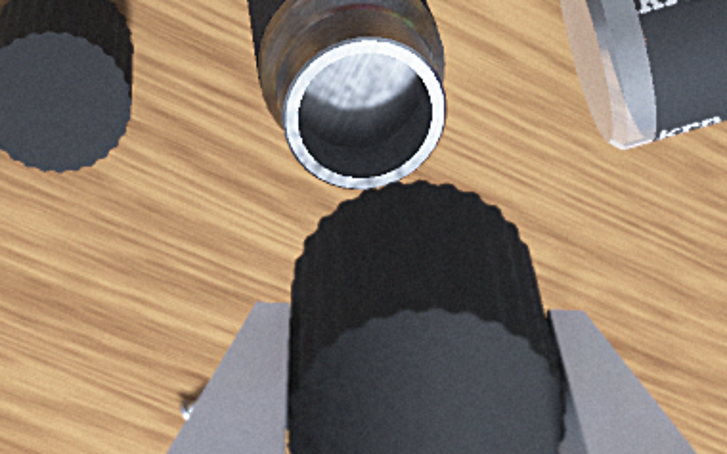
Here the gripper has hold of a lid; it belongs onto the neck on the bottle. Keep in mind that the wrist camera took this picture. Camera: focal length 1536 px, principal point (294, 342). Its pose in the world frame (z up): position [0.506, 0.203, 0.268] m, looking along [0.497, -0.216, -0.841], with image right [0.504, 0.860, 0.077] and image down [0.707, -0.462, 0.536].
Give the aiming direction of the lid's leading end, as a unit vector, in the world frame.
[0.05, 0.08, -1.00]
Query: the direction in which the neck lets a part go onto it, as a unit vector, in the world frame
[0.00, 0.00, -1.00]
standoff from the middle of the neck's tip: 43.8 mm
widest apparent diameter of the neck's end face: 159 px
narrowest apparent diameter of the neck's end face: 144 px
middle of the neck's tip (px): (365, 116)
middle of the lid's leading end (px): (412, 289)
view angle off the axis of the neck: 25°
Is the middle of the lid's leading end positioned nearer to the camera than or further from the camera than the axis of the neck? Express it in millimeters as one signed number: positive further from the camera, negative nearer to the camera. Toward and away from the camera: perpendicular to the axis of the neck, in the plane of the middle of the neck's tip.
+0.2
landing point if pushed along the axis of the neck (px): (365, 118)
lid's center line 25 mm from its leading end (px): (425, 426)
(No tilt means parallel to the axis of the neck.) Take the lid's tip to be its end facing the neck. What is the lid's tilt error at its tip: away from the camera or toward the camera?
The tip is off by 2° away from the camera.
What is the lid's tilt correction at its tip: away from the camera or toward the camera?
The tip needs 2° toward the camera.
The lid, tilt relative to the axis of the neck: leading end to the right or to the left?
right
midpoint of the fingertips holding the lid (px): (416, 334)
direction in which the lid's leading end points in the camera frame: [0.02, -0.53, 0.85]
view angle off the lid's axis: 30°
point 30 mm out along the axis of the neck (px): (395, 226)
